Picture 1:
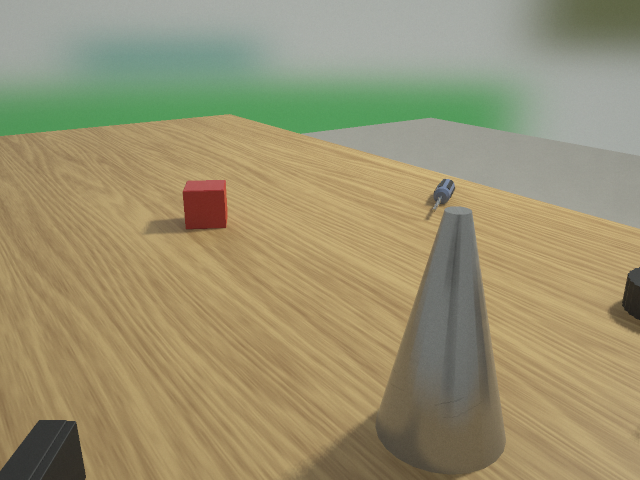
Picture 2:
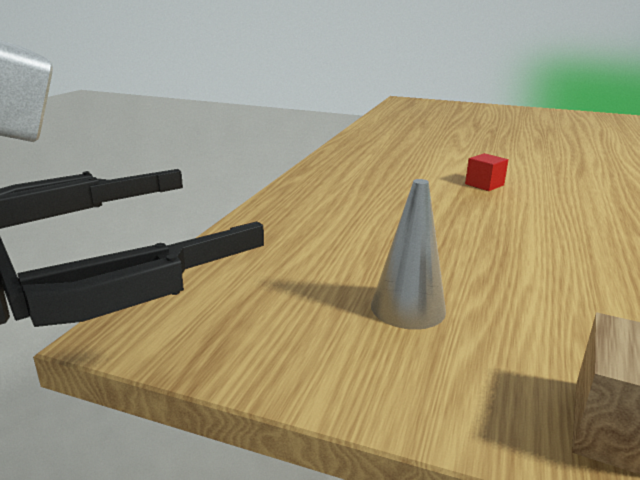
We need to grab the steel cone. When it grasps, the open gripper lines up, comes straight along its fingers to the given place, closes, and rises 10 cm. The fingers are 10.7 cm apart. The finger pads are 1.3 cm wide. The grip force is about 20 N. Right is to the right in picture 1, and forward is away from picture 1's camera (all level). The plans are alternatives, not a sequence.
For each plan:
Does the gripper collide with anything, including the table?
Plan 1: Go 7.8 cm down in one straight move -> Yes
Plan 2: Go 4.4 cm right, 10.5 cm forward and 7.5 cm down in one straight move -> Yes
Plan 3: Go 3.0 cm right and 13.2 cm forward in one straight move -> No
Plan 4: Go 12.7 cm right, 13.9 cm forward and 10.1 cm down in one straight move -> Yes
